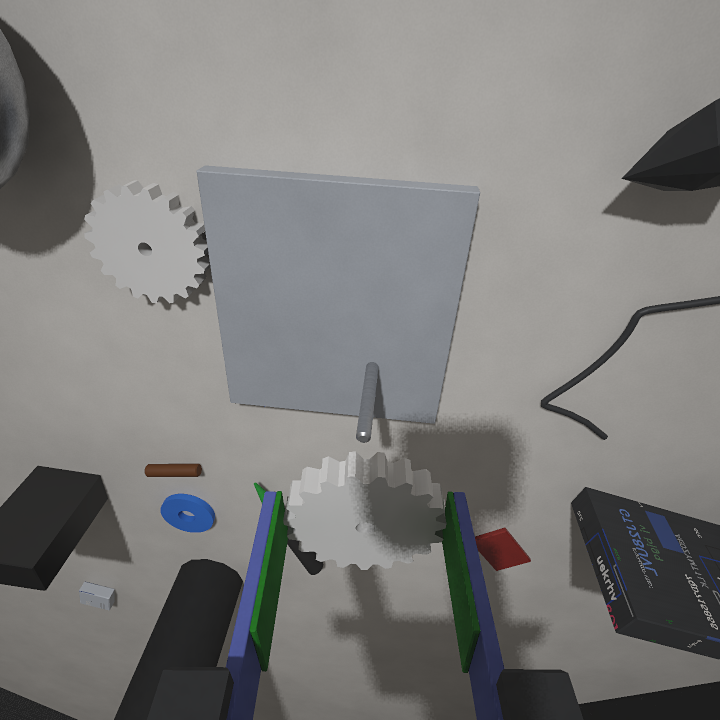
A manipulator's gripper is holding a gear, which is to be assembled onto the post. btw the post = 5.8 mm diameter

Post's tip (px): (363, 439)
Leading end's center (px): (365, 503)
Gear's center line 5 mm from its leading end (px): (365, 516)
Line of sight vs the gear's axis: 55°
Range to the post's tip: 17.5 cm
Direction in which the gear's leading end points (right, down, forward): [0.02, -0.61, 0.79]
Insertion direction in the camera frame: [0.10, -0.57, 0.82]
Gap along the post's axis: 29.3 mm
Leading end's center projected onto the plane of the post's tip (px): (372, 439)

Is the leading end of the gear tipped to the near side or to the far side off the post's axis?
Near side

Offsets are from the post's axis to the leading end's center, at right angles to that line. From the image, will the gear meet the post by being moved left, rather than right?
Yes

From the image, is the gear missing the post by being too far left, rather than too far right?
No

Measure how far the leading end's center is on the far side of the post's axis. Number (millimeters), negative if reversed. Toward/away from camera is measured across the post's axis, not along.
-0.3

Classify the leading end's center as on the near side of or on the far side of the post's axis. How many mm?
0.3 mm to the near side

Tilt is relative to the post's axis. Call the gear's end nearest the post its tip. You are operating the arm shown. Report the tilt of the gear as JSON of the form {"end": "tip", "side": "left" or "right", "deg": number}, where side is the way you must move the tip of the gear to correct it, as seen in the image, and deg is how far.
{"end": "tip", "side": "right", "deg": 5}
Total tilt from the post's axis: 5°
